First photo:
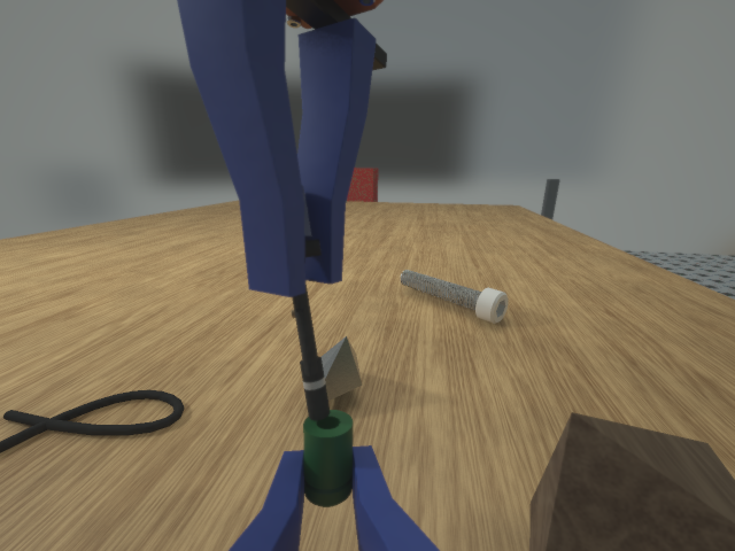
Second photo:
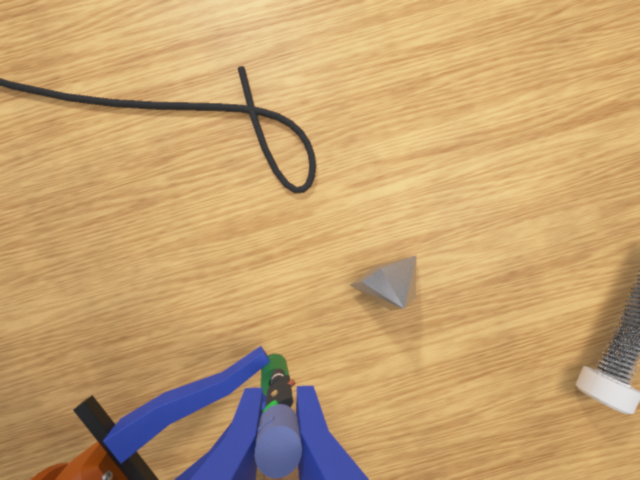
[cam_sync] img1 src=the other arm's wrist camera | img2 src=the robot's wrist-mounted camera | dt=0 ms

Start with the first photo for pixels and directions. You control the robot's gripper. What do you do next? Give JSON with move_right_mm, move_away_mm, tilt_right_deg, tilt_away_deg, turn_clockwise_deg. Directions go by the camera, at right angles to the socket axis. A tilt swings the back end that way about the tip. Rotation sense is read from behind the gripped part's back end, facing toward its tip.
{"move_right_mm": 3.0, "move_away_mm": -3.9, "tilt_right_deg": 8, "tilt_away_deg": -2, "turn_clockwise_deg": 0}
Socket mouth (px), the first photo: (328, 422)
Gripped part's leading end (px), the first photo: (319, 414)
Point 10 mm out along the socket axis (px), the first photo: (328, 394)
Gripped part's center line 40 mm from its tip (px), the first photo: (301, 303)
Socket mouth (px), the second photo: (275, 383)
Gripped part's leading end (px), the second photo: (278, 375)
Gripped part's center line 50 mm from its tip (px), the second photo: (278, 411)
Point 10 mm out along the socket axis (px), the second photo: (276, 392)
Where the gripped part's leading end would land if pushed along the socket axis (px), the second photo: (278, 374)
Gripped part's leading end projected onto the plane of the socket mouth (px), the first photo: (319, 416)
